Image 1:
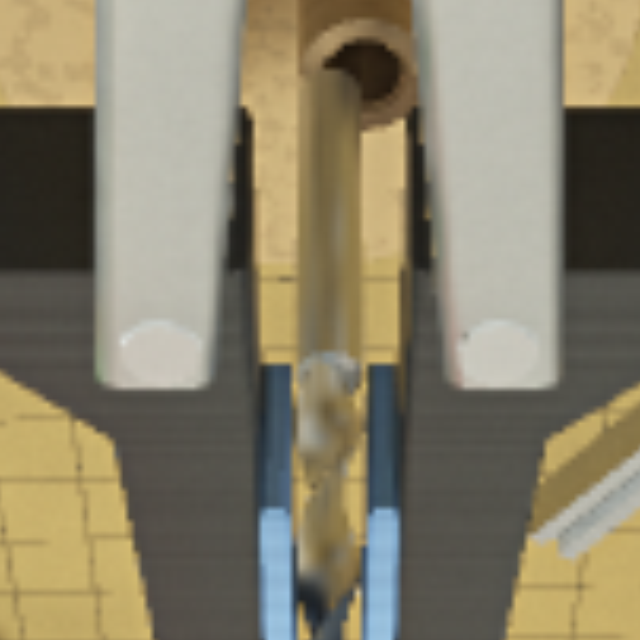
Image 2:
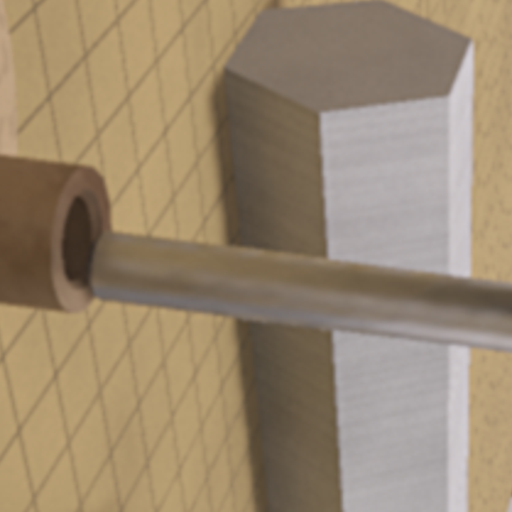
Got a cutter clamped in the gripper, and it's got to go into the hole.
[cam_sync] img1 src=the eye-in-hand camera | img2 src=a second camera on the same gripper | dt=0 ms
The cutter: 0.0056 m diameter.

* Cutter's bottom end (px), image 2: [97, 264]
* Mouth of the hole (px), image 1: [364, 76]
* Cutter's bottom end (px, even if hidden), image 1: [329, 90]
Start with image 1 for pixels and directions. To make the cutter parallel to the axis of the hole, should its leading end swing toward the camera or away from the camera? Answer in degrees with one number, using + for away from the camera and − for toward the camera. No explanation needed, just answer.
2
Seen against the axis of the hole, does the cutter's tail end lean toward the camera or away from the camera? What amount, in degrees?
Away, 2°
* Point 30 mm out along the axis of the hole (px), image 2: [475, 289]
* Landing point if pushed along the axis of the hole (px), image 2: [94, 264]
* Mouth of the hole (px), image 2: [82, 239]
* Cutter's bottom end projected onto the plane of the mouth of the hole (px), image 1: [329, 89]
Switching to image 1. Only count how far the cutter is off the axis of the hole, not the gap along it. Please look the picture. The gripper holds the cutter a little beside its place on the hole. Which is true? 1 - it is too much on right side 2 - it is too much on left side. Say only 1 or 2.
2
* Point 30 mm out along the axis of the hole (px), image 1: [375, 318]
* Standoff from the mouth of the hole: 0.2 mm
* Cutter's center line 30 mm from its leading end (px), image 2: [482, 313]
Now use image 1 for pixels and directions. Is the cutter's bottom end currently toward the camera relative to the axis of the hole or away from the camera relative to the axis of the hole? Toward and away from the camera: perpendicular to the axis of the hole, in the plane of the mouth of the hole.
Away
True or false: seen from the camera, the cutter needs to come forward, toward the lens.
True
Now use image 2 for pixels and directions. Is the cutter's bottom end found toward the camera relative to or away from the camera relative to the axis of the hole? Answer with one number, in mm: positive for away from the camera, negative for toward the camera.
2.8
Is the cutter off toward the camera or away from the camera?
away from the camera
